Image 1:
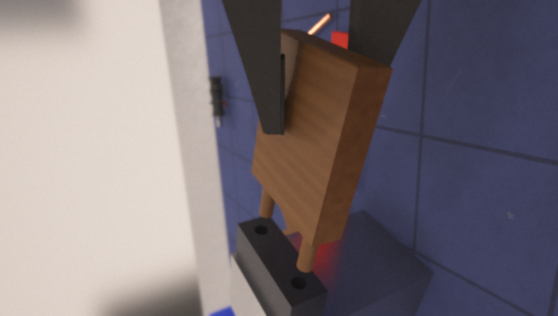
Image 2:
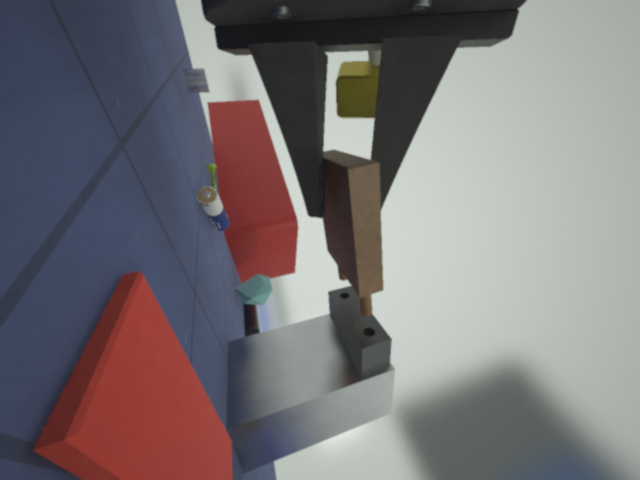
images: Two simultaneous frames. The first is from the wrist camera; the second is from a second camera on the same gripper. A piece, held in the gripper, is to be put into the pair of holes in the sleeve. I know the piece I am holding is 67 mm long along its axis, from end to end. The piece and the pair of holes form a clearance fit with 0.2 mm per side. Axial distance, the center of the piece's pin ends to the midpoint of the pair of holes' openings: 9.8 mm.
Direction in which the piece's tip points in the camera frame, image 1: [-0.15, 0.87, 0.47]
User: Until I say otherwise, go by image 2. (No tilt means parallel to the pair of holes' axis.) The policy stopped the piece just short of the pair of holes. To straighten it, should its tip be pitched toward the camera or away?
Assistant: Its tip should be pitched toward the camera.
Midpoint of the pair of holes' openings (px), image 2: (355, 312)
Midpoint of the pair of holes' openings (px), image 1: (278, 254)
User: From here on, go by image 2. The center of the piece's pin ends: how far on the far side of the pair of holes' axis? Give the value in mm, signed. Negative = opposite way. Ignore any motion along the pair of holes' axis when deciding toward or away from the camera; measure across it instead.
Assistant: +2.0
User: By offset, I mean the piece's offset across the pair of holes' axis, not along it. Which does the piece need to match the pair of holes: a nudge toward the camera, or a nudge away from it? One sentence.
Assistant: It needs a nudge toward the camera.
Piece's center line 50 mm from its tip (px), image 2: (344, 200)
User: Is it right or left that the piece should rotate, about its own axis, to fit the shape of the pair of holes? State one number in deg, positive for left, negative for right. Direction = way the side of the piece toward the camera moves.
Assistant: -2
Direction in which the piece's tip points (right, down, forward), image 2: [0.15, 0.88, 0.45]
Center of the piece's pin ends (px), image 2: (354, 294)
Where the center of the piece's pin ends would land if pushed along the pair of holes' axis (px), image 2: (354, 309)
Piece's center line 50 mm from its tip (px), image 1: (311, 106)
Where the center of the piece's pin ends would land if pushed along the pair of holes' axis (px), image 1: (280, 258)
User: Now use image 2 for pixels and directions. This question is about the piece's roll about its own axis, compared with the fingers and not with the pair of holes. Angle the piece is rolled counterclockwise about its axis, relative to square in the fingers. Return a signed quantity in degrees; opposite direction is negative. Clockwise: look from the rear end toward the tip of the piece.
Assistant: +27
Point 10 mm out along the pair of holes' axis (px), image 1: (281, 234)
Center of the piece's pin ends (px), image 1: (283, 239)
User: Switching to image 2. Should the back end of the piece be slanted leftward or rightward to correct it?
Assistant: It should be slanted rightward.
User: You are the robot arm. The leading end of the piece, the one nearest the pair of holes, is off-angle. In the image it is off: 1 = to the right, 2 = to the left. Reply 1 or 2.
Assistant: 1
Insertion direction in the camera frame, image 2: [0.07, 0.90, 0.42]
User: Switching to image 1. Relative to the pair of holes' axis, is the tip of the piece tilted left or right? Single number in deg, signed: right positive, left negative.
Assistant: -4
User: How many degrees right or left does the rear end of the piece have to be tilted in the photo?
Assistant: 4° left.
